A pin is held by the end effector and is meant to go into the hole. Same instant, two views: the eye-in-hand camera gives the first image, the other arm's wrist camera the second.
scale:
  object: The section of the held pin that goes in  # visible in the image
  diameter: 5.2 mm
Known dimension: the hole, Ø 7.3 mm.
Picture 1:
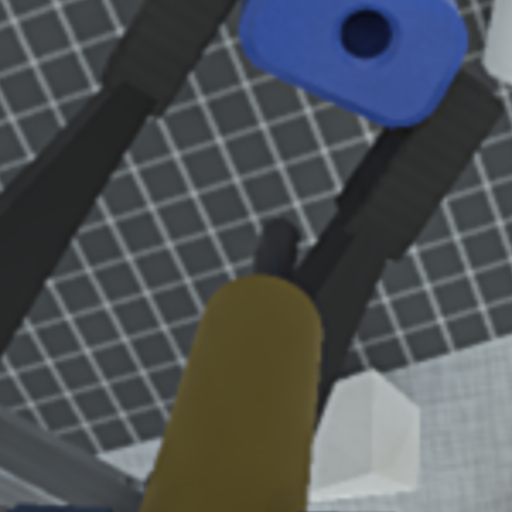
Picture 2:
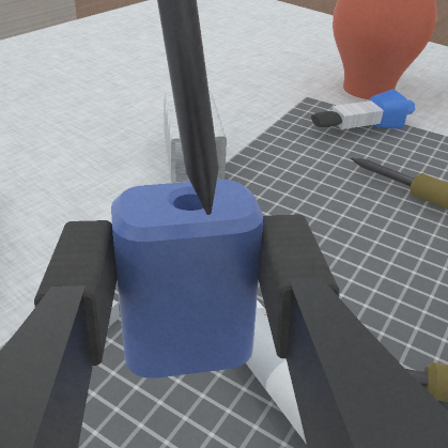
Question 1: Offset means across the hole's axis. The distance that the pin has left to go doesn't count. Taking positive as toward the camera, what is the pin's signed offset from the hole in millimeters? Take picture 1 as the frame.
-20 mm
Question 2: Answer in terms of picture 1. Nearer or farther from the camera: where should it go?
nearer
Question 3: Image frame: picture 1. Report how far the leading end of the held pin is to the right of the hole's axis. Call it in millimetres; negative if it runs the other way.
-14
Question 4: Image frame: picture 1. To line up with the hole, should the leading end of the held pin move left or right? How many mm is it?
14 mm right
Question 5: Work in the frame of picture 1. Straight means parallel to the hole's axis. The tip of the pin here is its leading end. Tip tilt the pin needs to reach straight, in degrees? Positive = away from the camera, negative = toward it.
-9°
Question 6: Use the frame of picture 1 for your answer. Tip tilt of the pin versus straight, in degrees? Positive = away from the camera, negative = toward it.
+9°
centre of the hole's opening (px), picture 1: (366, 37)
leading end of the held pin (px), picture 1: (283, 219)
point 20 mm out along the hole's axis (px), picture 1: (377, 86)
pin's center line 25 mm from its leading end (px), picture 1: (270, 283)
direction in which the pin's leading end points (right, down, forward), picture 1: [-0.01, -0.21, 0.98]
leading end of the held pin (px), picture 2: (208, 213)
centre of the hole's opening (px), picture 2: (190, 198)
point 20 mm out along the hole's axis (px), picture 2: (190, 107)
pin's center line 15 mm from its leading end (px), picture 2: (195, 124)
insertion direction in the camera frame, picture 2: [0.00, 0.85, 0.53]
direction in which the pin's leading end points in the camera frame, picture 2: [0.14, 0.88, 0.46]
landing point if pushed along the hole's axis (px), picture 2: (207, 272)
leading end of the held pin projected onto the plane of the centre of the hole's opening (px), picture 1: (282, 183)
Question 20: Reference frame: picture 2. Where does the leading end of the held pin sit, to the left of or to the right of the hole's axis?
right
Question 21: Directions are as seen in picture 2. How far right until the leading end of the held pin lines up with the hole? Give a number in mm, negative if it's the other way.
-3
